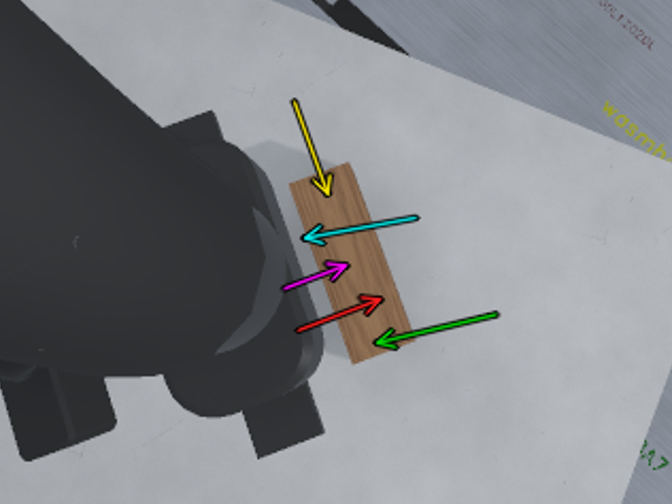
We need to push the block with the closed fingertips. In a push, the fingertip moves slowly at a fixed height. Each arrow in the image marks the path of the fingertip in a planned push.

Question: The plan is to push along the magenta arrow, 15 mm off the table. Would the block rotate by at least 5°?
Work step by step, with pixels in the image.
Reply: The push goes from (284, 288) to (345, 265).
In the image, it goes mostly right.
The center of mass is at (353, 263).
The push's line passes through the center of mass.
Pushing right, through the center of mass, slides it with almost no turn.
Answer: No
